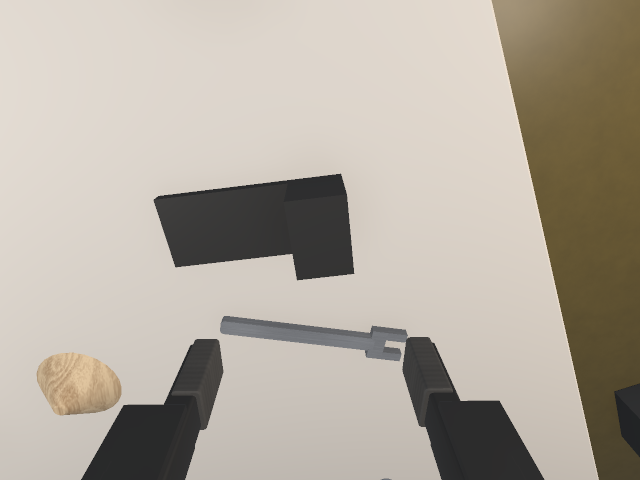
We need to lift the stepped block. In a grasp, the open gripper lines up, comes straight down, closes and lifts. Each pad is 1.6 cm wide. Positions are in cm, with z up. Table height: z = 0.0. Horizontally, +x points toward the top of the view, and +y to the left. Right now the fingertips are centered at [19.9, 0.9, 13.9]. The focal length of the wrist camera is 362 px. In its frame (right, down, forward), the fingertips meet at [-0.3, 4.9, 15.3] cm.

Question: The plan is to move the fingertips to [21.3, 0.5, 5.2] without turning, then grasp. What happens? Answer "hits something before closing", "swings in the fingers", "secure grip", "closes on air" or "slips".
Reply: closes on air

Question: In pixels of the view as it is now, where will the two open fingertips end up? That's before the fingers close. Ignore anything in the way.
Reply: [256, 239] and [380, 239]

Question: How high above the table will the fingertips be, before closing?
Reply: 5.2 cm

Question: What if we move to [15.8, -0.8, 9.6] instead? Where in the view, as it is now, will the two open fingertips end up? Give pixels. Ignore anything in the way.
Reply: [274, 356] and [407, 355]

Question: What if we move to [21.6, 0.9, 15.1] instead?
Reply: [209, 342] and [415, 340]
